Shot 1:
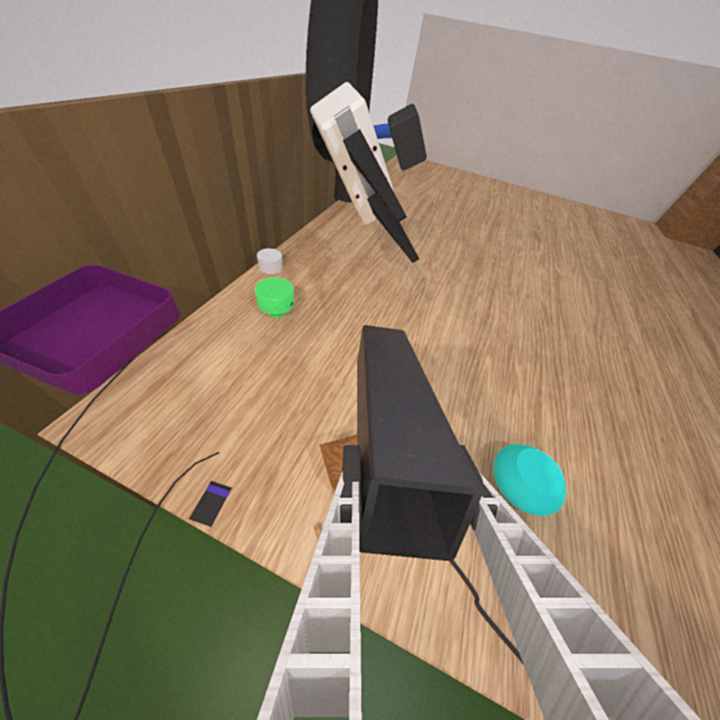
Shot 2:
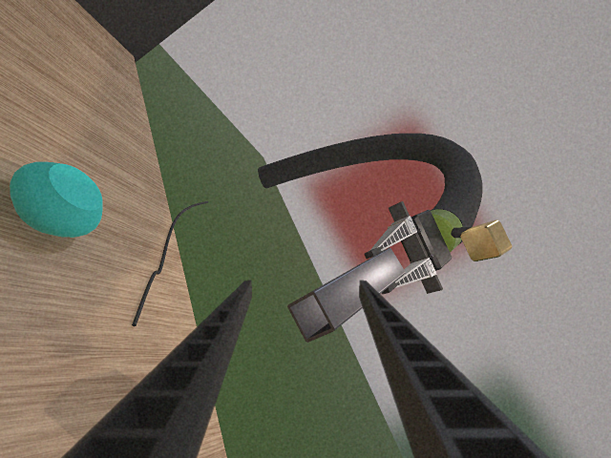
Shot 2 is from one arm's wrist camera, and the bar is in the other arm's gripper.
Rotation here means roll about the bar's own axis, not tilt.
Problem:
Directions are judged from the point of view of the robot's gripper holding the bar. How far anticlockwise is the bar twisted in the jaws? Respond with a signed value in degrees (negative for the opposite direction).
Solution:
-8

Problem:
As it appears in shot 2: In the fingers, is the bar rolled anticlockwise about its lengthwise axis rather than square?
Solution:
Yes

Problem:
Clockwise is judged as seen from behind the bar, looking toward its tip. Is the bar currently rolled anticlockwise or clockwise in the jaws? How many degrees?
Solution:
8° clockwise

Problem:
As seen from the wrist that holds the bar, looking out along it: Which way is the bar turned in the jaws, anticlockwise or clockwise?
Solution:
Clockwise
